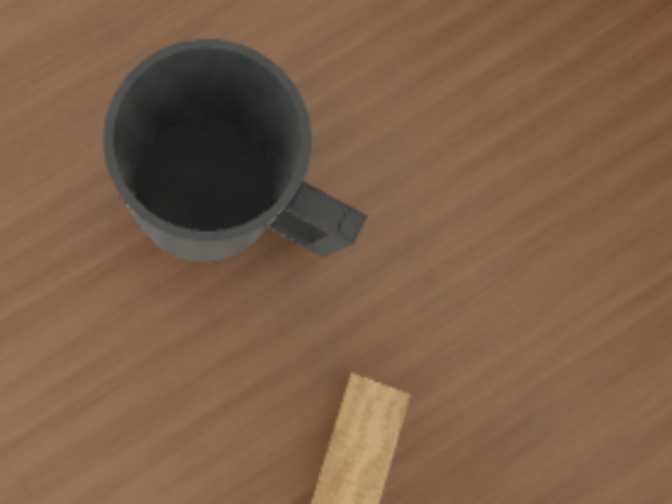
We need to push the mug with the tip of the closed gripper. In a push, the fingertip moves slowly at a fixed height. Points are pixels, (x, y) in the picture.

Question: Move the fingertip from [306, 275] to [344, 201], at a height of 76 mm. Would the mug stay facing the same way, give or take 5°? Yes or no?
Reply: No

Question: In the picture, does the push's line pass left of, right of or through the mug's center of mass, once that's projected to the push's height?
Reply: Right of it

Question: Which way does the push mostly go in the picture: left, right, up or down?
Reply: up
